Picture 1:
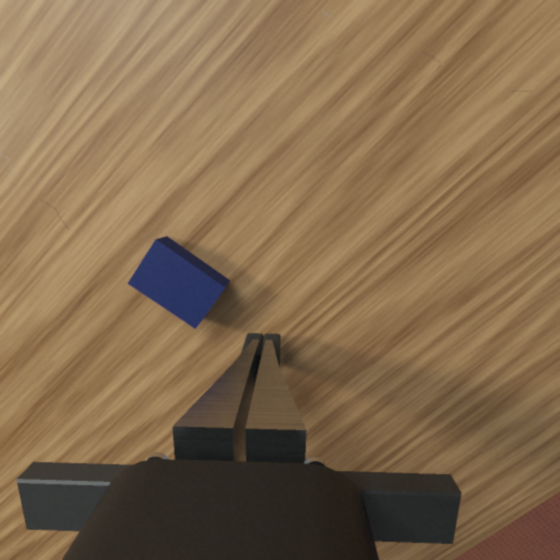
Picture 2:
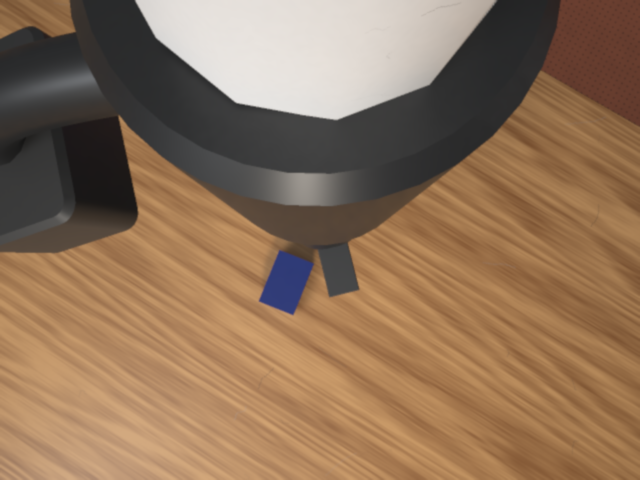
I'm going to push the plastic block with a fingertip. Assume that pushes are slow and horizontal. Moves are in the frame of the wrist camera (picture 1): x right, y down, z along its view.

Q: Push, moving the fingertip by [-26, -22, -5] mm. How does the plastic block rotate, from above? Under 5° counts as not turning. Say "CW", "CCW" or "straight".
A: straight

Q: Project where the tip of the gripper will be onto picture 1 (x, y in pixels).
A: [207, 301]

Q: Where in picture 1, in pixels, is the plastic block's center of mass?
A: [181, 281]

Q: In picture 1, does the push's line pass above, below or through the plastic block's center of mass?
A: Through it

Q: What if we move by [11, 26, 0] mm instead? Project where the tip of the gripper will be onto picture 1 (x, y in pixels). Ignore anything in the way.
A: [285, 402]

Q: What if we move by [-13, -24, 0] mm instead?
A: [235, 297]
